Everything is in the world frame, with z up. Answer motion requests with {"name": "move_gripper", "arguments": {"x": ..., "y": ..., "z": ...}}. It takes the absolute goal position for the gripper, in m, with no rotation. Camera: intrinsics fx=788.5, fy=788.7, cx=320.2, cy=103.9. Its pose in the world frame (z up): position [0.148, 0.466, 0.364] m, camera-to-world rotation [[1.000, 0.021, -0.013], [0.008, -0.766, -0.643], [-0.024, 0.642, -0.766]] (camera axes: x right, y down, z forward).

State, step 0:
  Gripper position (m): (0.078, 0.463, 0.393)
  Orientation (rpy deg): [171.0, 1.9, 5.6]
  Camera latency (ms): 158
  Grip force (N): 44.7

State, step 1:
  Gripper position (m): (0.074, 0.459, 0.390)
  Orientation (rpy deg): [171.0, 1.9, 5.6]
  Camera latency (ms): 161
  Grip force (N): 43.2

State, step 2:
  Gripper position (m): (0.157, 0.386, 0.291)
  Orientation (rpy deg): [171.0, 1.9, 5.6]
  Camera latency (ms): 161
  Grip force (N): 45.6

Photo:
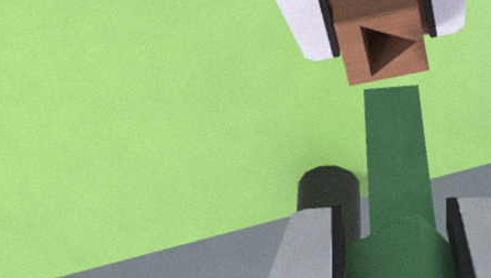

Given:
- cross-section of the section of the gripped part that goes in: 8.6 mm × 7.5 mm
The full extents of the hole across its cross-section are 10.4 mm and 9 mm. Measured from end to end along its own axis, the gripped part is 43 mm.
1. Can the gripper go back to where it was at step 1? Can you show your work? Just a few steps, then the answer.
Now at (0.157, 0.386, 0.291)
Move by (-0.083, 0.073, 0.099)
x: 0.157 - 0.083 = 0.074
y: 0.386 + 0.073 = 0.459
z: 0.291 + 0.099 = 0.390
Final answer: {"name": "move_gripper", "arguments": {"x": 0.074, "y": 0.459, "z": 0.390}}
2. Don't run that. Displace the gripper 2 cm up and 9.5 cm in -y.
{"name": "move_gripper", "arguments": {"x": 0.157, "y": 0.291, "z": 0.311}}
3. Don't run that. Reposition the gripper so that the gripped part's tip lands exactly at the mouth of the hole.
{"name": "move_gripper", "arguments": {"x": 0.156, "y": 0.387, "z": 0.278}}
